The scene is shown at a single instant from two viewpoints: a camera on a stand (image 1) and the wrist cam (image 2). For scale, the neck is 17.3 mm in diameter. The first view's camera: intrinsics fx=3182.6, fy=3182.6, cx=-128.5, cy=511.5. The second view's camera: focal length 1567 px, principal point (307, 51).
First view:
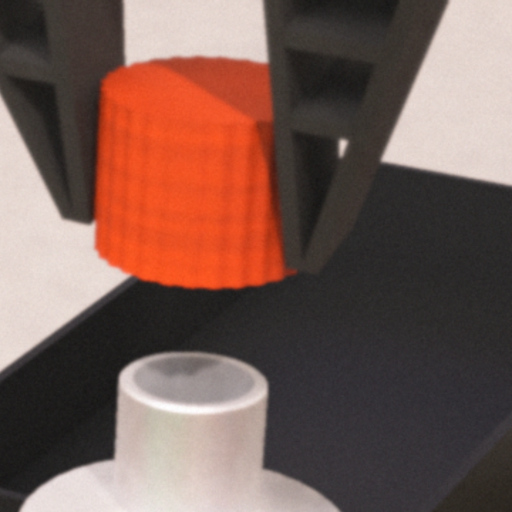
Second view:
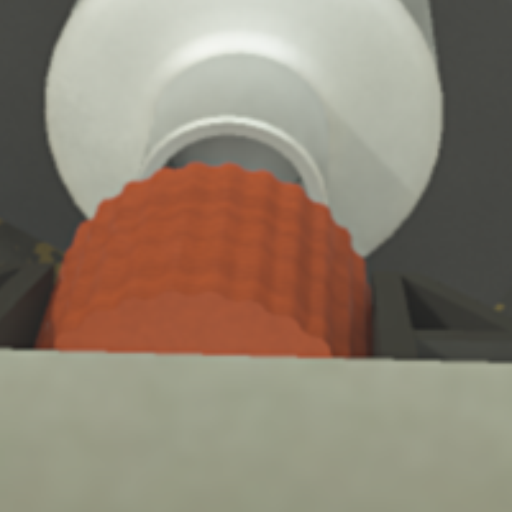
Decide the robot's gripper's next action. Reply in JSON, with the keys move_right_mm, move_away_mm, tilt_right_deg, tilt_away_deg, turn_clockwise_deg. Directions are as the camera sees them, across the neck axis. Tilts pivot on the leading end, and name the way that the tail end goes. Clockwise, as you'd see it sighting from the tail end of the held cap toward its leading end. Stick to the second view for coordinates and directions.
{"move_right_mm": 0.0, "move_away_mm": 0.0, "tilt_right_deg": 0, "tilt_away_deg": 0, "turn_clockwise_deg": 0}
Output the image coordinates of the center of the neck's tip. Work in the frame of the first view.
(193, 379)
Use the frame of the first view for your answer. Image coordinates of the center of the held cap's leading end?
(201, 248)
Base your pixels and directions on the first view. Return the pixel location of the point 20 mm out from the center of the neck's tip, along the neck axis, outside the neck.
(203, 218)
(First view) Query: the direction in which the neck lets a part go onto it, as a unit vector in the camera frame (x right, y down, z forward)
[-0.01, 0.90, 0.43]
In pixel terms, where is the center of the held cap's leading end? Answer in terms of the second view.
(215, 302)
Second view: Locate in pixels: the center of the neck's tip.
(230, 207)
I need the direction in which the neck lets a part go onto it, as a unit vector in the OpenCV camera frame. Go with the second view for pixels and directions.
[0.02, -0.37, 0.93]
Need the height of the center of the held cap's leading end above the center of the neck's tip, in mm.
16
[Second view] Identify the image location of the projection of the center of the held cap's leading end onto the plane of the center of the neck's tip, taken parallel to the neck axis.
(229, 206)
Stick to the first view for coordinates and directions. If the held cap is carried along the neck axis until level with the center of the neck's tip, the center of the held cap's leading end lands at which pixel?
(193, 380)
